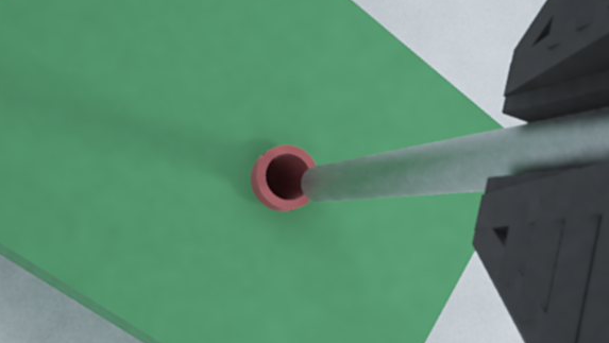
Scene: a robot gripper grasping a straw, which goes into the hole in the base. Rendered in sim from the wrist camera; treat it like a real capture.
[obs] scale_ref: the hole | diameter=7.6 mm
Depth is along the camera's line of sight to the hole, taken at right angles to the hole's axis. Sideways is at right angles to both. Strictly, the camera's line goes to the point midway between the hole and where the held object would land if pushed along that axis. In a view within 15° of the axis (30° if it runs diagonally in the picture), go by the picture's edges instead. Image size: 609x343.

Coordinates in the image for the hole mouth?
(288, 176)
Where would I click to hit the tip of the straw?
(318, 184)
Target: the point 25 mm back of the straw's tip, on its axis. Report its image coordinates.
(380, 175)
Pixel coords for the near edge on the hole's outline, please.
(267, 185)
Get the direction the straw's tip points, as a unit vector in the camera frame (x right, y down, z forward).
[-0.40, 0.03, 0.91]
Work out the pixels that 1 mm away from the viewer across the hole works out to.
5.9
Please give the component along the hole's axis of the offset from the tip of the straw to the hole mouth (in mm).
3.1
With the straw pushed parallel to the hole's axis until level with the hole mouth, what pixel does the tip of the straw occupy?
(311, 186)
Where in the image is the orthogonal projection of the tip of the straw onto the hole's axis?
(294, 174)
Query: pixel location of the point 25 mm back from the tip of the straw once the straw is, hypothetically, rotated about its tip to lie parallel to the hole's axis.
(384, 158)
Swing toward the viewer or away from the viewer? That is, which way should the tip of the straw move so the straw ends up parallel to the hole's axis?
toward
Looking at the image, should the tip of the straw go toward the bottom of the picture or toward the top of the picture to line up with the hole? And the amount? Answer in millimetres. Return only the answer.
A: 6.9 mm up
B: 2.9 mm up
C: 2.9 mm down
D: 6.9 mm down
B
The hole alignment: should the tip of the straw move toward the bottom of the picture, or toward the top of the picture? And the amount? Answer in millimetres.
2.9 mm up
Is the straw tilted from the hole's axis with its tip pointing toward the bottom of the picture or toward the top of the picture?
up
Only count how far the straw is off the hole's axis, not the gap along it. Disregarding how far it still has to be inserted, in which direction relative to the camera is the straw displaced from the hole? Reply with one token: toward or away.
away
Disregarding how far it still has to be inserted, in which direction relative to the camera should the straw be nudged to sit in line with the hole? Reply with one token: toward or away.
toward
